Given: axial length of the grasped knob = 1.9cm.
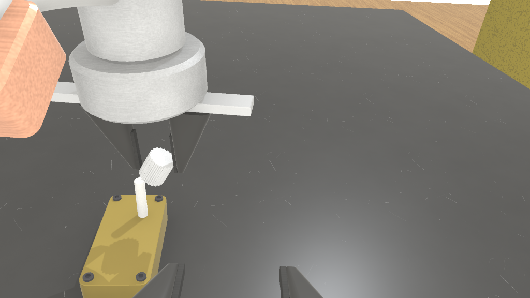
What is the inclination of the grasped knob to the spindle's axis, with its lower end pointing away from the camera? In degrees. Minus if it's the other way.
+13.2
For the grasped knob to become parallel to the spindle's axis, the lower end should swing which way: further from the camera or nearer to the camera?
Nearer
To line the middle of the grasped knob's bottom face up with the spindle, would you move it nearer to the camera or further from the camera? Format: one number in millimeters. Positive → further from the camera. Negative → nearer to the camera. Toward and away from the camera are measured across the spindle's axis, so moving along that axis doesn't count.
+8.2
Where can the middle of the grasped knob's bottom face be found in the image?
(151, 176)
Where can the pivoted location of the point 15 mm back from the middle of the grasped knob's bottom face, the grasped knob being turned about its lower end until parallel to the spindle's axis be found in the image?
(150, 157)
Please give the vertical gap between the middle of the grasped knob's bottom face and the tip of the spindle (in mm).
8.2 mm
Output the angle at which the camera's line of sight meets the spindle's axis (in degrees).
54.2°
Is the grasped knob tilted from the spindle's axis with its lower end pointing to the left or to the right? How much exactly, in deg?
Left, 25.2°
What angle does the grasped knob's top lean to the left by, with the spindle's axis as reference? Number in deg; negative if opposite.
-25.2
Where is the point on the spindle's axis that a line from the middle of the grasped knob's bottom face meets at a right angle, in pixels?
(138, 170)
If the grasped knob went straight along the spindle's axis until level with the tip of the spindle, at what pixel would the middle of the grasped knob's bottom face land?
(152, 185)
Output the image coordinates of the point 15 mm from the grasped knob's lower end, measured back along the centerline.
(160, 161)
